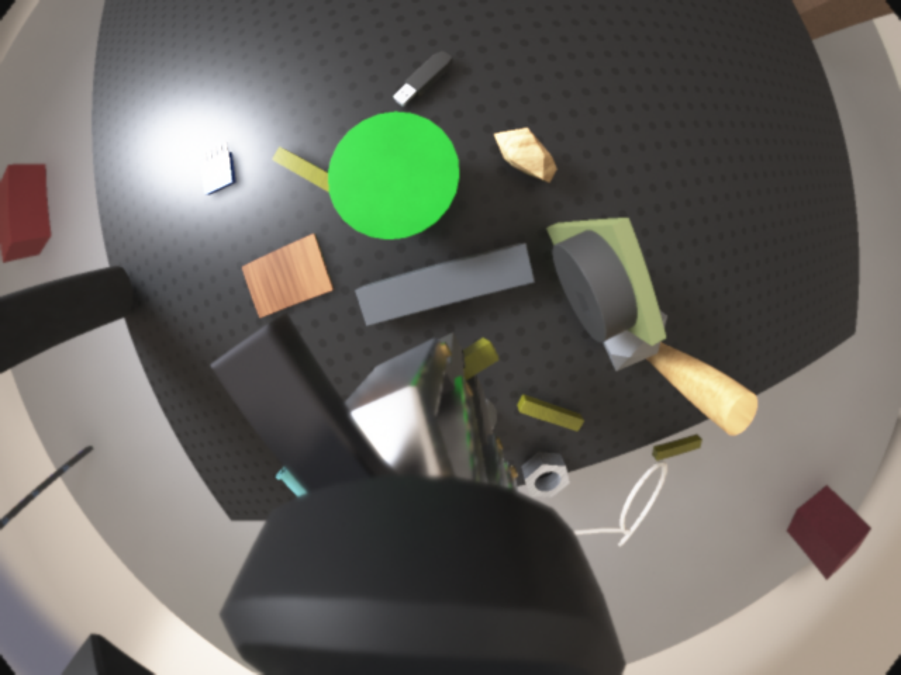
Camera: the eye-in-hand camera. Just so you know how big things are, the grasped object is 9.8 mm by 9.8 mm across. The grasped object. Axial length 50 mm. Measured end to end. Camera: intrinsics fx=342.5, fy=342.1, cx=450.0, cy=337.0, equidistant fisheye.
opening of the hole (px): (583, 304)
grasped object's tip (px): (492, 347)
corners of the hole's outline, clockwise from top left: (574, 290), (583, 294), (592, 318), (583, 312)
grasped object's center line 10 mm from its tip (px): (473, 359)
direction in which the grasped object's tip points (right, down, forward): [0.85, -0.51, 0.10]
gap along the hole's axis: 45.1 mm
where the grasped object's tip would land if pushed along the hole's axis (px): (578, 306)
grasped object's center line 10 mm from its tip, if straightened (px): (472, 357)

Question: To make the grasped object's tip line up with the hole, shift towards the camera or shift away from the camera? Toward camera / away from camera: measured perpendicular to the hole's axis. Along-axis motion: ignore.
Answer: towards

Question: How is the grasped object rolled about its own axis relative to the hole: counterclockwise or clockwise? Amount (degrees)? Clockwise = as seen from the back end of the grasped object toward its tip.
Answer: Can't tell exactly from this view: probably between 28° clockwise and 3° counterclockwise. A closer look or another angle would help.

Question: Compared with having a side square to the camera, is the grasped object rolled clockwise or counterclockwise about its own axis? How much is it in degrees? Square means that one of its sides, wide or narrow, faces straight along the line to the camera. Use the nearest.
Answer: Can't tell exactly from this view: probably between 31° clockwise and 1° counterclockwise. I'd look again from closer, or from another side.

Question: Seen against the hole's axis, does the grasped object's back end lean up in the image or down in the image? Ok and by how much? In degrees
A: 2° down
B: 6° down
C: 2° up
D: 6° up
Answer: B

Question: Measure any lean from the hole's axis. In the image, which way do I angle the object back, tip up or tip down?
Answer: Tip down

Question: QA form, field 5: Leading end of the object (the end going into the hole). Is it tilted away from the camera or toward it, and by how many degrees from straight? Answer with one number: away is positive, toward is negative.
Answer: 14°
